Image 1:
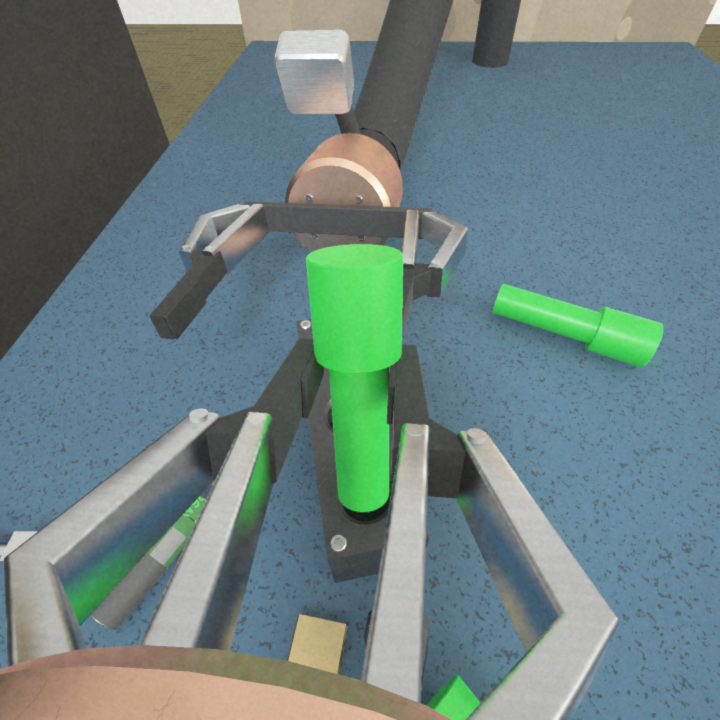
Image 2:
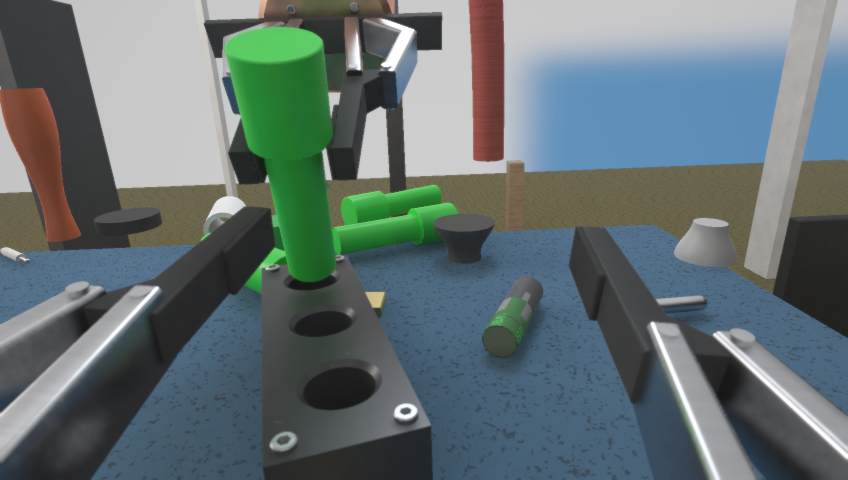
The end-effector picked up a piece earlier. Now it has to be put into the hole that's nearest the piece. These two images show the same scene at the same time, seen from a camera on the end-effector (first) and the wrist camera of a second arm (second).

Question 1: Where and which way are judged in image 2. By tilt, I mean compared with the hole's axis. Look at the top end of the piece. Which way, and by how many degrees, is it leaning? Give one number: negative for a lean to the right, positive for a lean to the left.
+2.3°

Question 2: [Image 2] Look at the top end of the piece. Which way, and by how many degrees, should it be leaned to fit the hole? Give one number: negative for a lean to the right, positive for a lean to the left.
-2.3°

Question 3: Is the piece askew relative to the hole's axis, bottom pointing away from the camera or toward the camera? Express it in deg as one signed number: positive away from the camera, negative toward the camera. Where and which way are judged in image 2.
23.9

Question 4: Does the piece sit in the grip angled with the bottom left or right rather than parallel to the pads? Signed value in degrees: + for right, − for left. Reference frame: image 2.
-3.2
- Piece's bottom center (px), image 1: (363, 492)
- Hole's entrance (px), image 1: (365, 494)
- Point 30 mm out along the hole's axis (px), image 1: (364, 466)
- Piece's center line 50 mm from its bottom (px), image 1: (359, 395)
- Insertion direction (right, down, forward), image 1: [0.02, 0.62, 0.78]
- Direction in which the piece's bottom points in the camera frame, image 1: [0.03, 0.89, 0.46]
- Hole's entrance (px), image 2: (312, 278)
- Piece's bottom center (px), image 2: (312, 264)
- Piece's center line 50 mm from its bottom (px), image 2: (297, 177)
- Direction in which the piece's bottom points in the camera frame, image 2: [-0.04, 0.74, 0.68]
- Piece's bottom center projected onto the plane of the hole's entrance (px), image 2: (314, 277)
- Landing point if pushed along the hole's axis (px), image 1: (363, 497)
